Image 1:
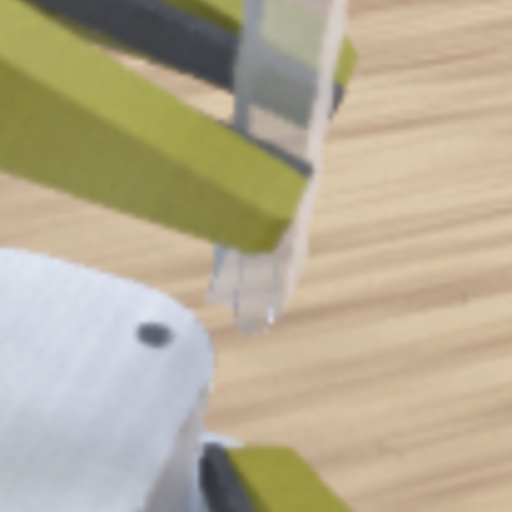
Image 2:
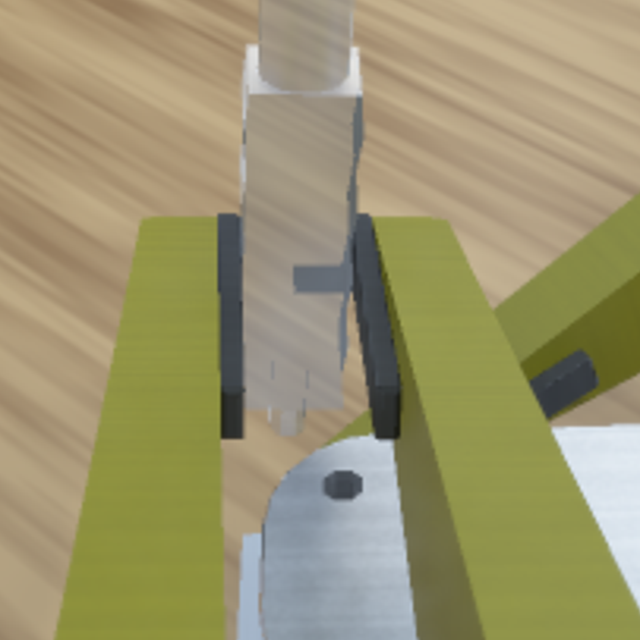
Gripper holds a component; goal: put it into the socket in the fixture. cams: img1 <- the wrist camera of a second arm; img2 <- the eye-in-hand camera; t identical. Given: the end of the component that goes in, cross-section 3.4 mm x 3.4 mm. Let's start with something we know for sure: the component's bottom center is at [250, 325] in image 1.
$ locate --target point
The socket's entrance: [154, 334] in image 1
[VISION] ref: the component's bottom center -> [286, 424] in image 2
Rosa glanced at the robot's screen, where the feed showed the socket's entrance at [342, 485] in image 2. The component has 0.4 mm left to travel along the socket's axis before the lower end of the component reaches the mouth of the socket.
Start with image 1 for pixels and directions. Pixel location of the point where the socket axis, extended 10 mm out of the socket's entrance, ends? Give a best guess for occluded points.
[169, 251]
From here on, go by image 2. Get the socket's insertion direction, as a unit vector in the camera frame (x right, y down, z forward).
[0.09, 0.78, 0.62]
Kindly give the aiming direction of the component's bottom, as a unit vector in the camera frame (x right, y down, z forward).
[-0.02, 0.75, 0.66]
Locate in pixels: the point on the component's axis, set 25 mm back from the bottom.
[295, 242]
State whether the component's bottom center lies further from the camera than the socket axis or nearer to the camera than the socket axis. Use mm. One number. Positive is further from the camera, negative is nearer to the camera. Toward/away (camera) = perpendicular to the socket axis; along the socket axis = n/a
8.5
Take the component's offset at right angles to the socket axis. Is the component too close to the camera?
No.
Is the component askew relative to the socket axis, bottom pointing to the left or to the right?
left
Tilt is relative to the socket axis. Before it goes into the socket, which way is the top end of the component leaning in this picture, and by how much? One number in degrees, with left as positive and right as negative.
-6°
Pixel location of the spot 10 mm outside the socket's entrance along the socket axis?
[336, 412]
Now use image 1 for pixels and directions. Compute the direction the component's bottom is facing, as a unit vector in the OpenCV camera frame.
[0.05, 0.71, 0.70]
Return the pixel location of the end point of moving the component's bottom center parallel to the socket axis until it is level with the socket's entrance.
[250, 328]
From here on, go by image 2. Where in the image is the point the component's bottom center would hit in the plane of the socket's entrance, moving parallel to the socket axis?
[287, 426]
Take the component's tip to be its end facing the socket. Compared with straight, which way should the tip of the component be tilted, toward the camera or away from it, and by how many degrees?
Toward the camera, 3°
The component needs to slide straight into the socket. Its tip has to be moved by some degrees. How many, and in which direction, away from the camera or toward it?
3 degrees, toward the camera.
